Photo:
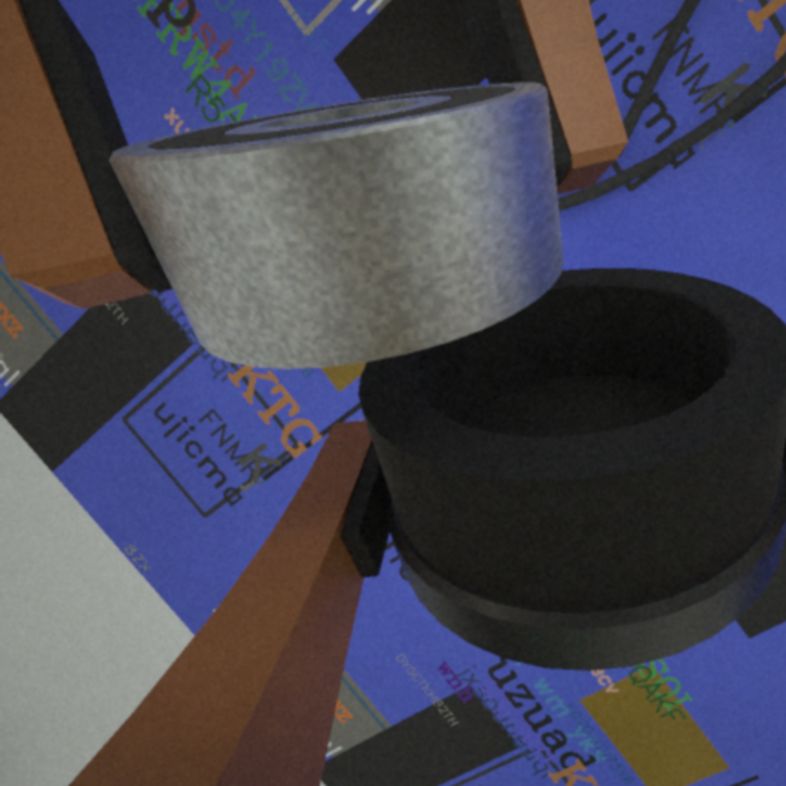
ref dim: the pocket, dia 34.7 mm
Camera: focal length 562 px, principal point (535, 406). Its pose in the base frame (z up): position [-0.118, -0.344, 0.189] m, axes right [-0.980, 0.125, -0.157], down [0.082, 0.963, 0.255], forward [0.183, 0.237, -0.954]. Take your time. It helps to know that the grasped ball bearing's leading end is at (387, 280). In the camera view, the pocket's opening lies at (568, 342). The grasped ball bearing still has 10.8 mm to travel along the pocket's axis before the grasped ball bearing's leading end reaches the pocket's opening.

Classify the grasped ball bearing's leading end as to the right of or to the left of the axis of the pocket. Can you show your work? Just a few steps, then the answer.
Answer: Leading end at (387, 280), pocket at (568, 342)
Gap along the axis ≈ 10.8 mm
Pushed straight in, it lands at (414, 376)
Its miss has a component of 157.9 px to the left
Scale that way ≈ 9.15 px/mm
Offset = 157.9 / 9.15 = 17.3 mm
=> Left
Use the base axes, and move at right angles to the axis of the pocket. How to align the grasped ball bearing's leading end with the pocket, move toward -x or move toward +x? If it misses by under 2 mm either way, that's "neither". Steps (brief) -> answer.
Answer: Move to the right ≈ 17.3 mm, along [-0.97, -0.04, -0.26]
Move further from the camera ≈ 1.6 mm, along [0.25, -0.32, -0.91]
x: 17.3 × -0.97 + 1.6 × 0.25 = -16.4 mm
=> -x
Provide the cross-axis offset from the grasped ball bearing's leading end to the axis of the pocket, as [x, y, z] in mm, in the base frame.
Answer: [-16.2, -1.2, -5.9]
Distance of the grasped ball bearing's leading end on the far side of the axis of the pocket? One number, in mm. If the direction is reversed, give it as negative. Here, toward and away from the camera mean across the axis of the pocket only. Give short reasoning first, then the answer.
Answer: Leading end at (387, 280), pocket at (568, 342)
Gap along the axis ≈ 10.8 mm
Pushed straight in, it lands at (414, 376)
Its miss has a component of 6.9 px nearer to the camera
Scale that way ≈ 4.21 px/mm
Offset = 6.9 / 4.21 = 1.6 mm
=> -1.6
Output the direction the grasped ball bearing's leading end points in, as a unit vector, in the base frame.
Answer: [0.05, 0.95, -0.32]
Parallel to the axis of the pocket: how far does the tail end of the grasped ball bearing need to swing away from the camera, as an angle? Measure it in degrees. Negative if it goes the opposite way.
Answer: 0
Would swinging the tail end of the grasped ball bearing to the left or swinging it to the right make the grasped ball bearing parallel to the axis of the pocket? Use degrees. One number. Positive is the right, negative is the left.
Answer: 0
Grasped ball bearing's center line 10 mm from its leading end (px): (357, 171)
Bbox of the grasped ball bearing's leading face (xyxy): [199, 227, 561, 368]
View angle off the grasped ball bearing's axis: 72 degrees
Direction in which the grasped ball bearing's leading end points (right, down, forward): [0.12, 0.83, 0.54]
